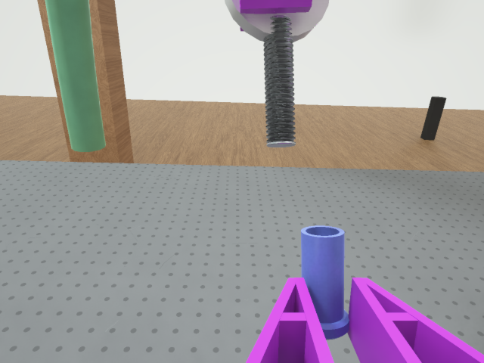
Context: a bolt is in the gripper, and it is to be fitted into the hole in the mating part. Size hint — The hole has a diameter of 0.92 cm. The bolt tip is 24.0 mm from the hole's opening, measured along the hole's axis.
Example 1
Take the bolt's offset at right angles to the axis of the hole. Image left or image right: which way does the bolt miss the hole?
Image left

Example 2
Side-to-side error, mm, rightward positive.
-10.8 mm

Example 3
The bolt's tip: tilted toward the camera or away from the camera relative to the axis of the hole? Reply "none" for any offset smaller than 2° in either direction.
Toward

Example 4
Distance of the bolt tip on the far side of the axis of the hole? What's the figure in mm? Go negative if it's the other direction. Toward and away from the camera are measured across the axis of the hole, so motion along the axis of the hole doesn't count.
-4.2

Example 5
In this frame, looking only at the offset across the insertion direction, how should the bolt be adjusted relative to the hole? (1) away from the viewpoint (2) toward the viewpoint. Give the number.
1
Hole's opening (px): (322, 231)
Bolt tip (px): (281, 145)
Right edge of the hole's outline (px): (339, 231)
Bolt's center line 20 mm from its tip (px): (278, 70)
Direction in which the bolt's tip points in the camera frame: [0.02, 1.00, -0.02]
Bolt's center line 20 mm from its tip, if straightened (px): (279, 66)
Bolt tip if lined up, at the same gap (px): (322, 144)
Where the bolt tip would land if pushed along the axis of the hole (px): (282, 234)
